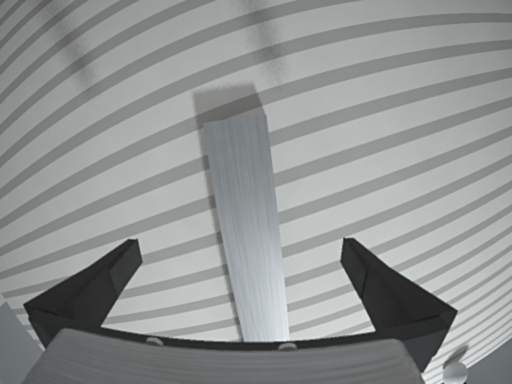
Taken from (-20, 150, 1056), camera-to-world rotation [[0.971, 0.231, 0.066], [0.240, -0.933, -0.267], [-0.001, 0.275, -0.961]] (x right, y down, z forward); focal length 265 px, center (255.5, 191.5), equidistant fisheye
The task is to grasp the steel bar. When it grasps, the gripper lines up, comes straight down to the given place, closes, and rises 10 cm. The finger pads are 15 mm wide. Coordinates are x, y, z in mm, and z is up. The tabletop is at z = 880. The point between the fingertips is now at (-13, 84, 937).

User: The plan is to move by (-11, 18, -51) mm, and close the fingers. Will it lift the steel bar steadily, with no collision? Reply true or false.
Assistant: false

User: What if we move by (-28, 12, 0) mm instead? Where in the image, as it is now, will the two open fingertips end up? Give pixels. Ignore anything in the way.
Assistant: (98, 218) and (298, 219)
